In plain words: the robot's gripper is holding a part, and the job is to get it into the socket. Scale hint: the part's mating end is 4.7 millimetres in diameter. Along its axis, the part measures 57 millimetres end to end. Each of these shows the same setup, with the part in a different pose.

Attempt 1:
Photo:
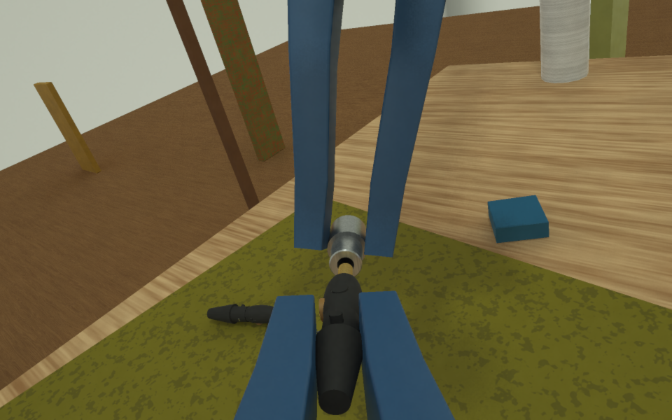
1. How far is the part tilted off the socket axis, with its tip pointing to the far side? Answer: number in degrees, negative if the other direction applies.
0
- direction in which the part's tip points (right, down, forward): [0.06, -0.35, 0.93]

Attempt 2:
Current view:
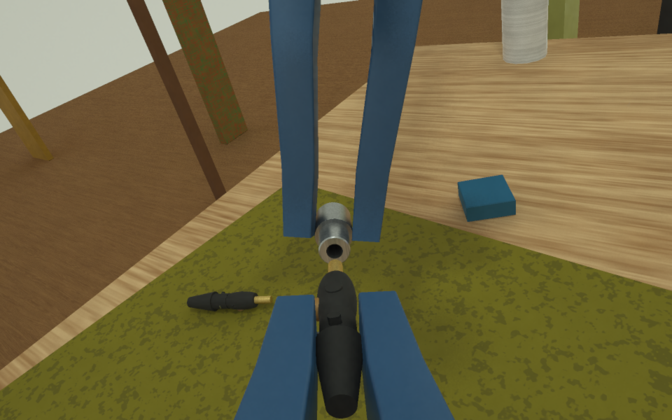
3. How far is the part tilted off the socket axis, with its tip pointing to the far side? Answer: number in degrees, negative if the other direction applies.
0
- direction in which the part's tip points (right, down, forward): [-0.02, -0.39, 0.92]
